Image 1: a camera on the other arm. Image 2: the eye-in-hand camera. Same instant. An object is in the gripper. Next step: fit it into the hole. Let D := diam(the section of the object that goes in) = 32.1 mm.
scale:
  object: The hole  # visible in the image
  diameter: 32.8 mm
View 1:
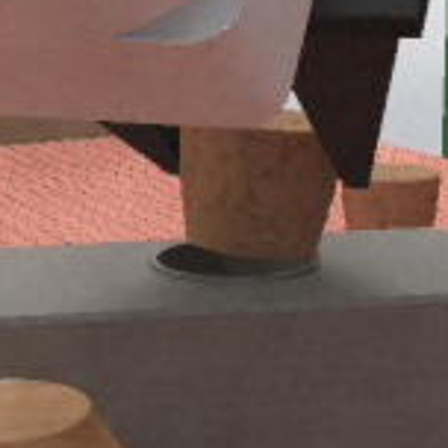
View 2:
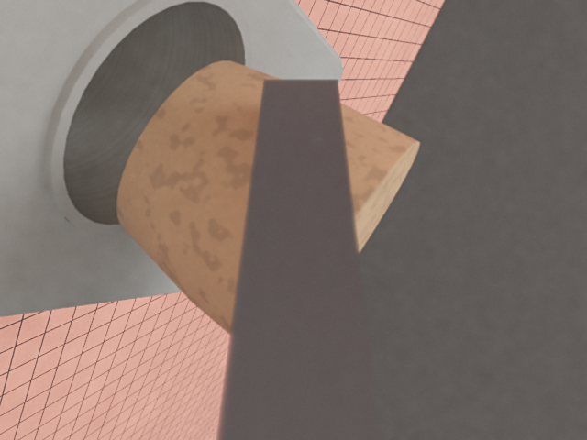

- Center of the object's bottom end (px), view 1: (251, 242)
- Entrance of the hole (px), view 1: (235, 256)
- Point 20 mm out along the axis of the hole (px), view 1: (234, 161)
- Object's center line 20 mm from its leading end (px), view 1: (261, 146)
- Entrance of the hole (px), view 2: (165, 121)
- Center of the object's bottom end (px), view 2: (187, 151)
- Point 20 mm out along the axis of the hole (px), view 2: (283, 200)
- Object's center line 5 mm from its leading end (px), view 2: (216, 170)
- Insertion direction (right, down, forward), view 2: [-0.79, -0.54, 0.30]
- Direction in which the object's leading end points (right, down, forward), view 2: [-0.82, -0.54, 0.19]
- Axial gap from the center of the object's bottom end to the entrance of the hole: 3.3 mm
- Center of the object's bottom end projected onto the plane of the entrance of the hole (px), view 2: (169, 139)
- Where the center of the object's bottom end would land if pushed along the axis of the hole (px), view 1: (251, 258)
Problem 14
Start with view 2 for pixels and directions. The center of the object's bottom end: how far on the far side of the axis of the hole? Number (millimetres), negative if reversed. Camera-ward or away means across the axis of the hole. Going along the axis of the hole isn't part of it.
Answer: 3.3
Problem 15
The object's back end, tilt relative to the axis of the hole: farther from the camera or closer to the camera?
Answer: Farther
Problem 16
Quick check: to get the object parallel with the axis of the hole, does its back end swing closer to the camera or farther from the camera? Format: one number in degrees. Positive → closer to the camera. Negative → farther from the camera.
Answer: 6
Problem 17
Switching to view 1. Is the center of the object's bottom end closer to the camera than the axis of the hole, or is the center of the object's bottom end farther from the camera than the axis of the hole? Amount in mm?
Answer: Closer, 1.5 mm
